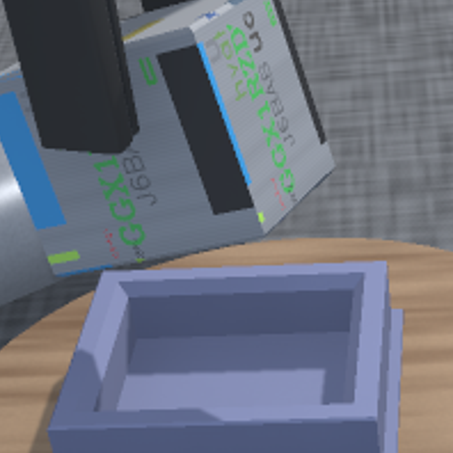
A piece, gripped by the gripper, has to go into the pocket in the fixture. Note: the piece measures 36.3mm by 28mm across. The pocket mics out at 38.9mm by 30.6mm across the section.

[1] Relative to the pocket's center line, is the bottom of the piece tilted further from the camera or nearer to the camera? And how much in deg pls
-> 17 deg nearer

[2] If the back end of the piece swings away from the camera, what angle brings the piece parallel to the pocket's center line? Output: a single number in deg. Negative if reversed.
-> -17
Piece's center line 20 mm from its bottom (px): (154, 100)
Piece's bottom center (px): (199, 223)

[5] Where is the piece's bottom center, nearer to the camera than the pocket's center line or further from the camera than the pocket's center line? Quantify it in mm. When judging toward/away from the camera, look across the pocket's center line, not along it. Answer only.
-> 1 mm nearer
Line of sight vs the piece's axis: 76 deg

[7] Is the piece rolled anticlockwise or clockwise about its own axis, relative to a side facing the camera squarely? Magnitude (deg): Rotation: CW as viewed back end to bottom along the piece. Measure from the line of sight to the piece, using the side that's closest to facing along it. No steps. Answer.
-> 32 deg clockwise
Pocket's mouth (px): (227, 338)
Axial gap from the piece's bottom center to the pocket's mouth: 23 mm
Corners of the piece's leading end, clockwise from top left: (62, 276), (144, 210), (331, 172), (264, 238)
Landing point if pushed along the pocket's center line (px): (219, 342)
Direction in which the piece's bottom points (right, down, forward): [0.30, 0.91, 0.29]

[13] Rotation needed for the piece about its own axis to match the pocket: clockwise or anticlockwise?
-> Anticlockwise

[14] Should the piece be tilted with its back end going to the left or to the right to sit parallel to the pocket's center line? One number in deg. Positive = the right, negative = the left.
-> 10

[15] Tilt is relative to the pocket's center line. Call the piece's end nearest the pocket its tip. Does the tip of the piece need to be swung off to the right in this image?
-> No.
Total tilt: 20 deg
